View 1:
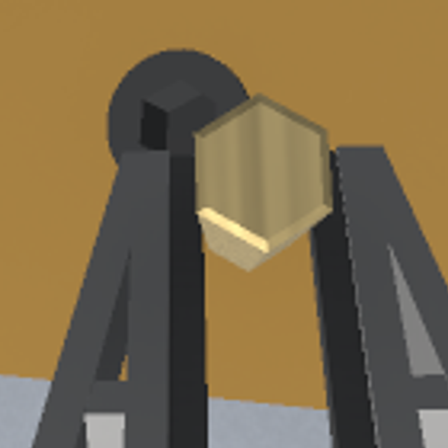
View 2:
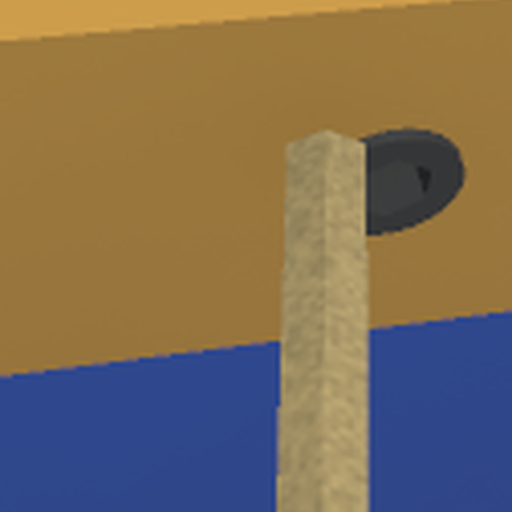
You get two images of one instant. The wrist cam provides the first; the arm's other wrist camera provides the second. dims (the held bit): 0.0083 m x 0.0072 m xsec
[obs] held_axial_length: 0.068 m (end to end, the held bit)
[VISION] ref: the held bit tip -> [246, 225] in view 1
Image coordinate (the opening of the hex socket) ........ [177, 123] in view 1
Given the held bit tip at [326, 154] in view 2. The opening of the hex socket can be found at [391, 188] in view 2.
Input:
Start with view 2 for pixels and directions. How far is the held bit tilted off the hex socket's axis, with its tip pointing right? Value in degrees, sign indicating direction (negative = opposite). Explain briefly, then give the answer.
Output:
Tip at [326, 154]
30 mm back along its center line: [323, 440]
If it were straight, that would be at [404, 437]
The difference has a component of 78.6 px left
At about 12.27 px/mm, that's 78.6 / 12.27 = 6.4 mm
Its rear end leans asin(6.4 / 30) = 12° that way, so its tip points right
Final answer: 12

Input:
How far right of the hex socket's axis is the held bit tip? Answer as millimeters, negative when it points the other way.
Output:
-5.0

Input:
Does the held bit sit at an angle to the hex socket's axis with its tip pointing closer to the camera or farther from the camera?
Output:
Farther

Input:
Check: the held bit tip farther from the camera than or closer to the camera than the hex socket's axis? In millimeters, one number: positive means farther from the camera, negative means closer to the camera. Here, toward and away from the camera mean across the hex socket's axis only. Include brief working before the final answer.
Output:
View 2: tip at [326, 154], hex socket at [391, 188]
View 1: tip at [246, 225], hex socket at [177, 123]
Let g be the gap along the axis, d the offset away from view 2's camera, and s the offset to the right in view 2
s ≈ -5.0 mm
In view 2 it looks -4.7 mm out along the axis: 0.81 g + 0.58 d + 0.01 s = -4.7
In view 1 it looks 5.8 mm across the axis (down is positive): -0.8 d + 0.6 s = 5.8
Solving: g = 2.1 mm, d = -11.0 mm
Final answer: -11.0
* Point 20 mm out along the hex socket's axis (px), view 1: [120, 97]
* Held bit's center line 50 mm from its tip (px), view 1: [256, 192]
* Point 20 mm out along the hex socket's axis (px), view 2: [443, 362]
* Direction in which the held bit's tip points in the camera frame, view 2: [0.00, -0.71, 0.70]
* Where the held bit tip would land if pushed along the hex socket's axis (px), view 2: [321, 135]
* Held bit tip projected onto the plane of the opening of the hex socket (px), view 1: [251, 226]

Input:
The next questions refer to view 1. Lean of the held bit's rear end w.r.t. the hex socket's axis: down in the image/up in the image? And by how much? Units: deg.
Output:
Down, 1°

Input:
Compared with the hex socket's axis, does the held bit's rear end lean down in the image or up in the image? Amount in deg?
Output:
Down, 1°

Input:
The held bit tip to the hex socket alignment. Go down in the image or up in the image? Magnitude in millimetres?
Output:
Up, 9.9 mm
